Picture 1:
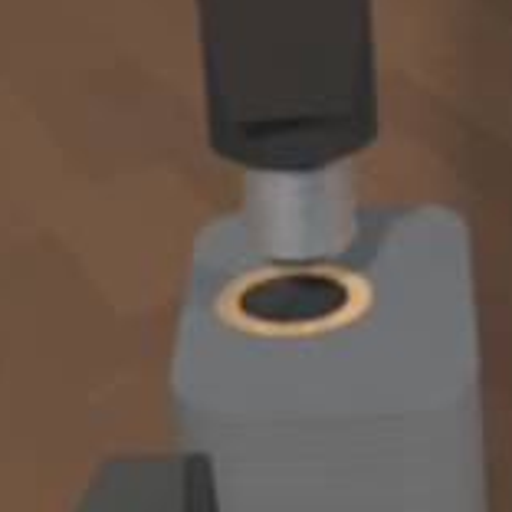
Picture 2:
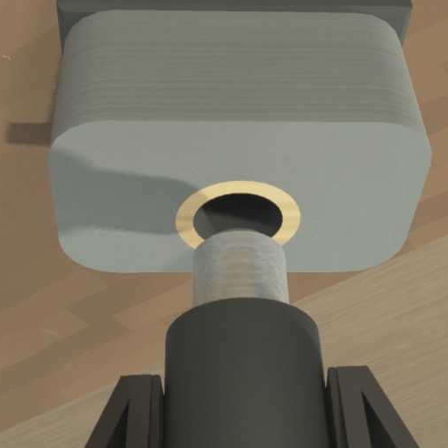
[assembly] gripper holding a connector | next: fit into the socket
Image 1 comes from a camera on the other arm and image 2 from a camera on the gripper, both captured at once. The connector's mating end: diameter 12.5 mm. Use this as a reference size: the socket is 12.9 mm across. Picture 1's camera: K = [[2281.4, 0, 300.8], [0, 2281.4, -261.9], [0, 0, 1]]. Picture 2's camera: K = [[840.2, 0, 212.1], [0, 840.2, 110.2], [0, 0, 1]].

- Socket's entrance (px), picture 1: (293, 298)
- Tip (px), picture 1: (302, 251)
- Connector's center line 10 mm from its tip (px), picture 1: (296, 168)
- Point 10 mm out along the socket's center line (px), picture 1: (287, 216)
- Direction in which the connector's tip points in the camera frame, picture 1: [0.07, 0.98, 0.19]
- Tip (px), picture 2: (237, 247)
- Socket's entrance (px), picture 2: (237, 221)
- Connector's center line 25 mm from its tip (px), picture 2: (246, 425)
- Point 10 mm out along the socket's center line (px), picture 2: (241, 280)
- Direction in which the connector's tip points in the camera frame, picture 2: [-0.02, -0.70, 0.71]
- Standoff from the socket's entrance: 5.5 mm
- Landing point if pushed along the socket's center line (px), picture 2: (235, 215)
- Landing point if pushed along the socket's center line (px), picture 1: (305, 296)
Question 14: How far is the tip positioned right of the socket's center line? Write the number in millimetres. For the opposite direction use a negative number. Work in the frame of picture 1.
1.3
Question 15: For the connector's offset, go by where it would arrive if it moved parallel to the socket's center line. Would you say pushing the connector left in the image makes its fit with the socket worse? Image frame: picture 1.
No
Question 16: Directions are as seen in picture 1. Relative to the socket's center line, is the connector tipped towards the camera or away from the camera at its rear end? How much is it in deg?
Away, 0.6°
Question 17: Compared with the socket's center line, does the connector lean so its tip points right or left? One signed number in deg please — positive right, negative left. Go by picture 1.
0.0
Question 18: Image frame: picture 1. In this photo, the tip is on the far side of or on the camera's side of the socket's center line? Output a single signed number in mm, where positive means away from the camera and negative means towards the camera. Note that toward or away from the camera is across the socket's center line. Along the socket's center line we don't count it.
0.3
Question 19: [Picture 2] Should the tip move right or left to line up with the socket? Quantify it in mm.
Right, 0.3 mm
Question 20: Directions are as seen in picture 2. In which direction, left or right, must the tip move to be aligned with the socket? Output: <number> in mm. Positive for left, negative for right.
-0.3
